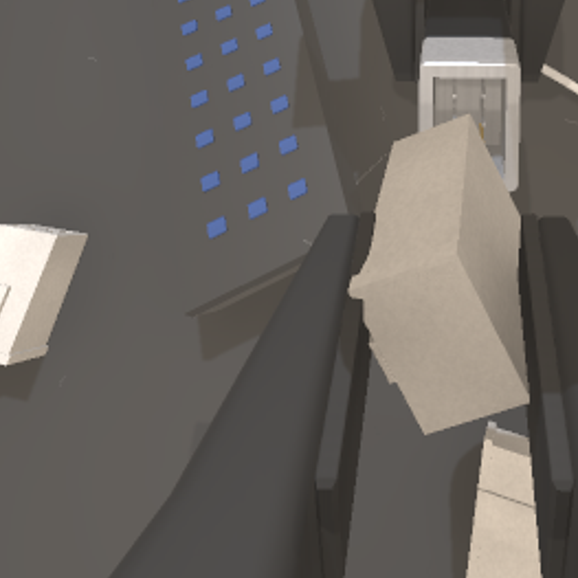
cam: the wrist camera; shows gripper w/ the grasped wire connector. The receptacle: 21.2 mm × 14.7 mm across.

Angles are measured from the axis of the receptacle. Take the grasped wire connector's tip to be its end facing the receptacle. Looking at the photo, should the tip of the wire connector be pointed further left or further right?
It should be pointed further left.
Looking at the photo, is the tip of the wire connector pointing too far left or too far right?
It's pointing too far right.
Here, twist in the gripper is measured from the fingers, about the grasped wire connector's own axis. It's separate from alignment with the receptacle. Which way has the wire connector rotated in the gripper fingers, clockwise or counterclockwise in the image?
Counterclockwise
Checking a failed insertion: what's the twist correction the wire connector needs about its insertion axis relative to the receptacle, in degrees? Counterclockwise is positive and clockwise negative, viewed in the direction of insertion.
-26°
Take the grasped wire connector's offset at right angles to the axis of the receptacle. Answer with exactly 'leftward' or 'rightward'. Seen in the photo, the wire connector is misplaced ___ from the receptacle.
leftward
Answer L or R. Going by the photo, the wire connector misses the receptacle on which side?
L
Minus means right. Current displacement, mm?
2.4 mm
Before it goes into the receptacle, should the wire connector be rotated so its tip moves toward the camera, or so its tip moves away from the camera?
It should be rotated so its tip moves away from the camera.
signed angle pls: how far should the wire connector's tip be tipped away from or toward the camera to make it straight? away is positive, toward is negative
+4°
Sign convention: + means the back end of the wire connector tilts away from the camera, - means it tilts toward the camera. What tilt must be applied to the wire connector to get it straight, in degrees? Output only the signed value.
-4
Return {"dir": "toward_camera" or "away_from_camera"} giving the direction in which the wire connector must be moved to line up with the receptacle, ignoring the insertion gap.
{"dir": "away_from_camera"}
